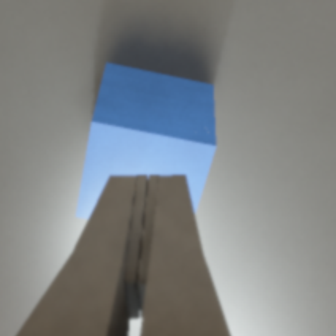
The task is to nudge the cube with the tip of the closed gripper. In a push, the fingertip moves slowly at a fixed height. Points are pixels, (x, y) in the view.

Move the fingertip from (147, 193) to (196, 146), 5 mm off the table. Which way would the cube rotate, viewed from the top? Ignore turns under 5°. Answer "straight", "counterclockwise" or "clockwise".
counterclockwise
